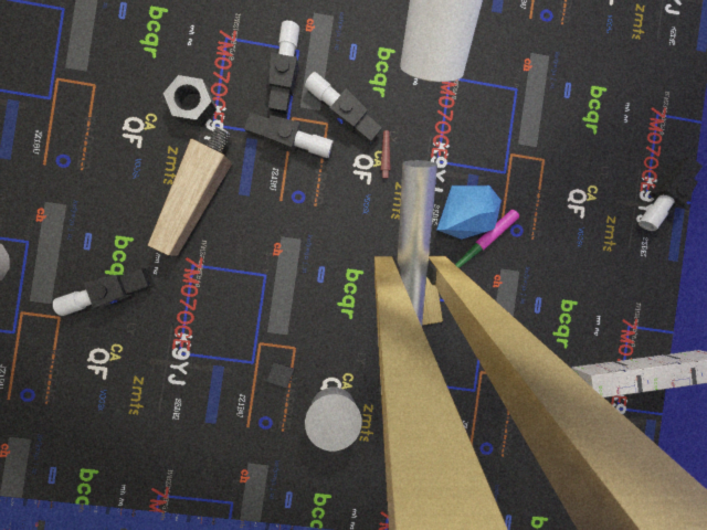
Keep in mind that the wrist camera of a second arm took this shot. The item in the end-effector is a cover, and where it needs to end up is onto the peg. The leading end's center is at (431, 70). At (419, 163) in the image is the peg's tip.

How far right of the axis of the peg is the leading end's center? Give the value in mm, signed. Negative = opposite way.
1.3
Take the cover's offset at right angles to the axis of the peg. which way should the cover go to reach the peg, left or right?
left
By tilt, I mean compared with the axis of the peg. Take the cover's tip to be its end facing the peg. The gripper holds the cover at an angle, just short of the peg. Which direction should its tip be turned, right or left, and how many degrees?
Right, 7 degrees
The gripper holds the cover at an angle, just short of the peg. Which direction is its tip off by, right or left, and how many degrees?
Left, 7 degrees
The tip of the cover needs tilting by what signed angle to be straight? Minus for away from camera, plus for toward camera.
+18°
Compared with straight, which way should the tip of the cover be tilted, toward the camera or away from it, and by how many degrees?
Toward the camera, 18°
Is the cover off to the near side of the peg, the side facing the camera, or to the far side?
near
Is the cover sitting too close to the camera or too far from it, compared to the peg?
Too close
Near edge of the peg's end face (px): (419, 167)
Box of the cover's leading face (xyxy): [400, 59, 462, 82]
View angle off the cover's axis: 73°
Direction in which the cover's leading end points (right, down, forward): [-0.07, 0.71, 0.70]
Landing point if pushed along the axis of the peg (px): (423, 166)
